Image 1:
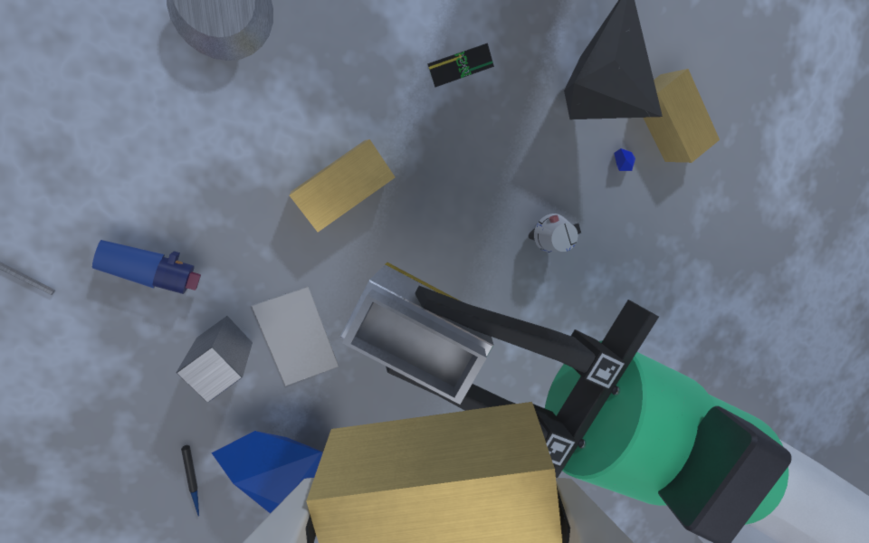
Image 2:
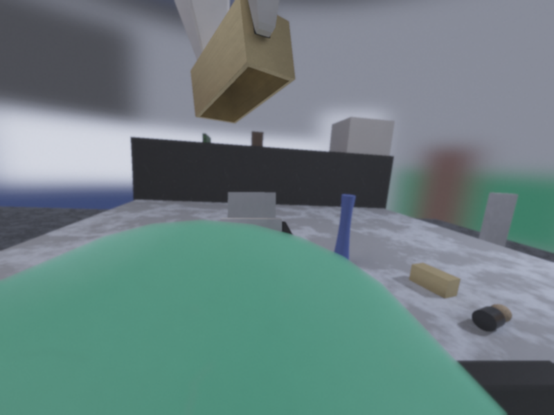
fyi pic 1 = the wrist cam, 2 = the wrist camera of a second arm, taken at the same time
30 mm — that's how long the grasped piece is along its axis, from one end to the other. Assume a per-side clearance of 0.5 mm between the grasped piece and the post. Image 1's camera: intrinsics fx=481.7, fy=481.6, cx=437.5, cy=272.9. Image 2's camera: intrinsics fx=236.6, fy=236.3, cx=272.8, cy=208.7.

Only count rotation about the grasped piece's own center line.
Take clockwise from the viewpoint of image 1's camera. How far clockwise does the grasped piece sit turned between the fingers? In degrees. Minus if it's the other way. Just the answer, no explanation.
-9

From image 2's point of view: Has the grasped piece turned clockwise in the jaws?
Yes

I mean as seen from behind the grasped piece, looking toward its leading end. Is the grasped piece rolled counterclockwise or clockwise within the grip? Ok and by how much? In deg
Counterclockwise, 9°

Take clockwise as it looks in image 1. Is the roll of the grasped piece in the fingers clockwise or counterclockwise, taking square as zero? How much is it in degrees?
Counterclockwise, 9°
